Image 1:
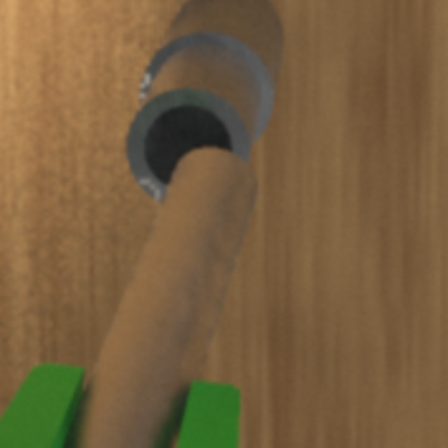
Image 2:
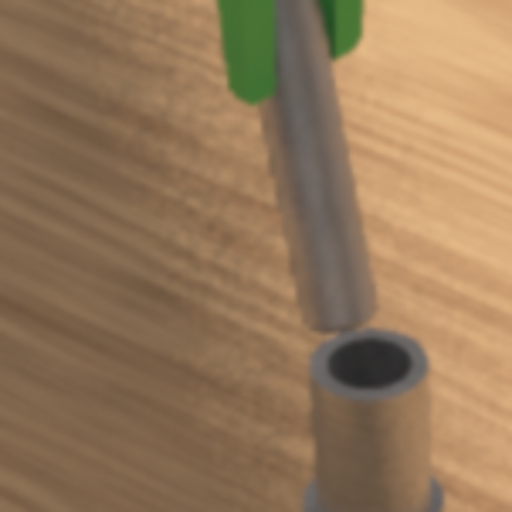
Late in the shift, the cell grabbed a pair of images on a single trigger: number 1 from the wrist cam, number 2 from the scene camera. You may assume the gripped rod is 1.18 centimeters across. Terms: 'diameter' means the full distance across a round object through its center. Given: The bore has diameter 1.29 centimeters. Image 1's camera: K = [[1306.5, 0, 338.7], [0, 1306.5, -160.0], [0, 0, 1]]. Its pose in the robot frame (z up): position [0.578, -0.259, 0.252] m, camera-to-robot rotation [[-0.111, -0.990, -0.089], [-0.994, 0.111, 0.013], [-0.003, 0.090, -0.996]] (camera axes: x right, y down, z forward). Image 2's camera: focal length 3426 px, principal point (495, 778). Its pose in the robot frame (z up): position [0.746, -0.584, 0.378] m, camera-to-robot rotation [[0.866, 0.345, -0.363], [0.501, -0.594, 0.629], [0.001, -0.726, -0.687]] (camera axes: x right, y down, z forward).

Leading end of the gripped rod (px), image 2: (342, 323)
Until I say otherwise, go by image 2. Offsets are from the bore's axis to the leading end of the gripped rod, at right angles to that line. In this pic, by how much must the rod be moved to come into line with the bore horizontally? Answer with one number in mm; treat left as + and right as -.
-4 mm
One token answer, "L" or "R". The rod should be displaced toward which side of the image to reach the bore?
R
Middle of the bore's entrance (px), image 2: (369, 363)
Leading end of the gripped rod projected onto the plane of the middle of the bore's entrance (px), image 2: (344, 380)
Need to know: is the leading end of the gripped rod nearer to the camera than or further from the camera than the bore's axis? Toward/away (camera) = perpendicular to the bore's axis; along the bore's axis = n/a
Nearer
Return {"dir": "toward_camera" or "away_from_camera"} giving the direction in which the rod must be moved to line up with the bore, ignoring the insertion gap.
{"dir": "away_from_camera"}
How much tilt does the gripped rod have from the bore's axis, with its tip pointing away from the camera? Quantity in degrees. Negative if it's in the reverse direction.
-19
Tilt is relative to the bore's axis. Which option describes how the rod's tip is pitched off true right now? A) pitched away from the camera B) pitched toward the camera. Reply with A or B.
B
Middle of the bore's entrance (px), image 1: (188, 148)
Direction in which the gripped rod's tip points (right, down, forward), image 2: [0.17, 0.89, 0.42]
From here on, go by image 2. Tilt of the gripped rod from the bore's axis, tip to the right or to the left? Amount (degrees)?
9° right
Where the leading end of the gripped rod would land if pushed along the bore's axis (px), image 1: (225, 152)
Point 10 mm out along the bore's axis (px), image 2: (367, 309)
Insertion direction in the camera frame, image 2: [0.00, 0.73, 0.69]
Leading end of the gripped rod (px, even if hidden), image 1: (218, 176)
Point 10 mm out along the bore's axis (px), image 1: (179, 172)
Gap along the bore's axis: 10 mm
